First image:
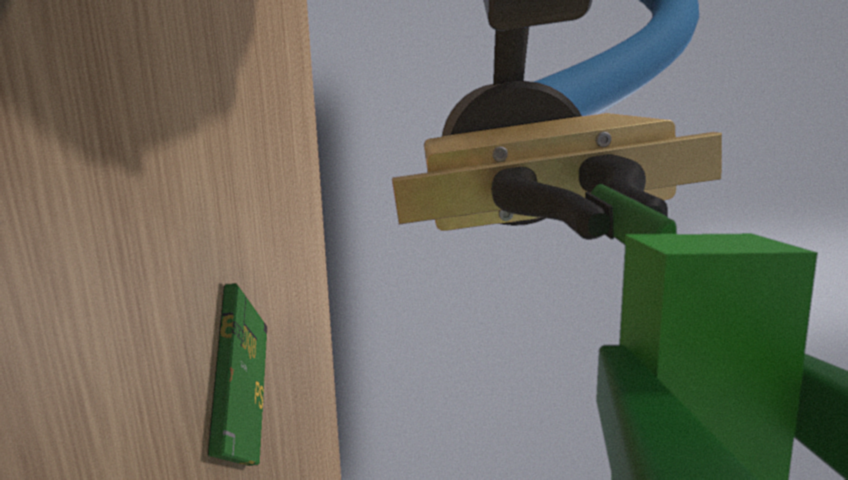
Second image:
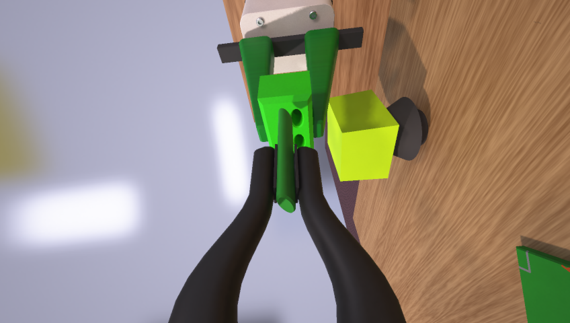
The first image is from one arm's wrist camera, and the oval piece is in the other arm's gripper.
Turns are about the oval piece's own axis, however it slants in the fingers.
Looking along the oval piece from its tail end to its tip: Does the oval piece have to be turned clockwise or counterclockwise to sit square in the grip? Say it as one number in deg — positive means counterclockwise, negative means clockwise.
-22
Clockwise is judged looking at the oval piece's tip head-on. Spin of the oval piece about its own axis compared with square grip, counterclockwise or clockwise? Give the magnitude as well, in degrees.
22° clockwise
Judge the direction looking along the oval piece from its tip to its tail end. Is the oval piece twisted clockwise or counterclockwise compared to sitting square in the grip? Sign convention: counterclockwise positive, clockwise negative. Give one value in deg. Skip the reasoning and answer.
-22
